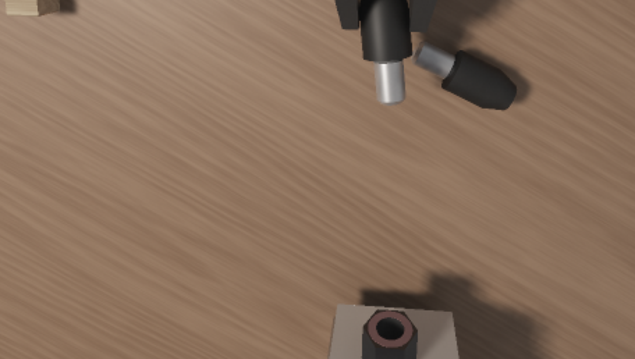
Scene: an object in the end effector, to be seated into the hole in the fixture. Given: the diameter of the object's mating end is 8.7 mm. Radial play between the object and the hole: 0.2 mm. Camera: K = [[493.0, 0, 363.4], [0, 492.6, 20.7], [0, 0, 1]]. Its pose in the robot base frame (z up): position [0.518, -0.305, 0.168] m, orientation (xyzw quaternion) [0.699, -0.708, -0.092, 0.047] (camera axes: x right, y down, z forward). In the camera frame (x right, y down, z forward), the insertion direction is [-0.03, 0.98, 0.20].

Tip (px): (391, 102)
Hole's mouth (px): (390, 328)
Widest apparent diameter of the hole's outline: 29 px
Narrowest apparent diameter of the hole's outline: 23 px
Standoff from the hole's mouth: 74.0 mm
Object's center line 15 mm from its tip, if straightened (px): (393, 53)
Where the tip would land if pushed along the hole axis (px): (383, 316)

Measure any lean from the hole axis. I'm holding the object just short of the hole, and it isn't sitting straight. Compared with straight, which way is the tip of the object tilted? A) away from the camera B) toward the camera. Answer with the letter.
B

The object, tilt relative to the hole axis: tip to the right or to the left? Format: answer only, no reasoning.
Right

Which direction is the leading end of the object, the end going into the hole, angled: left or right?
right

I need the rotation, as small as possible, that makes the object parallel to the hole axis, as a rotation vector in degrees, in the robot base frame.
[0, -5, -7]

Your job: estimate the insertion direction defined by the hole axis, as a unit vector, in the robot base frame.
[-1.00, 0.05, 0.00]

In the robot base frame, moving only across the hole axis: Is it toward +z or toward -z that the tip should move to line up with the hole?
+z

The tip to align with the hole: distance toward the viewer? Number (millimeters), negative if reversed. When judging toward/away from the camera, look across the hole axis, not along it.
+4.5

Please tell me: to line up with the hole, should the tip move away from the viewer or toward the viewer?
Toward
